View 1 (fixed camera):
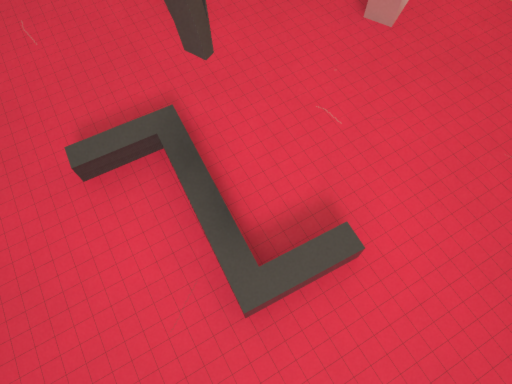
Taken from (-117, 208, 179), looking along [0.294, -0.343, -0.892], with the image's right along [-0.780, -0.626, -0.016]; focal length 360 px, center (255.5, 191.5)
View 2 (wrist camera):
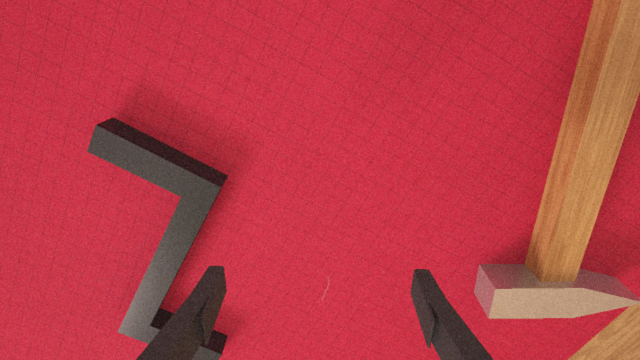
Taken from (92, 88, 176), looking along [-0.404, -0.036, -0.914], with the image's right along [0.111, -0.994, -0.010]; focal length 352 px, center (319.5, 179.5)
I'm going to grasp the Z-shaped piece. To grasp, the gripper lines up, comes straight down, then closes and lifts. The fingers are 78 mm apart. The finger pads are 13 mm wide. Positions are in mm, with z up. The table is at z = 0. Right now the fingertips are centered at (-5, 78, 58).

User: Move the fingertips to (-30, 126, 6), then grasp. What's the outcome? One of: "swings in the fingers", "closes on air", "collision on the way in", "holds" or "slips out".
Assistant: collision on the way in
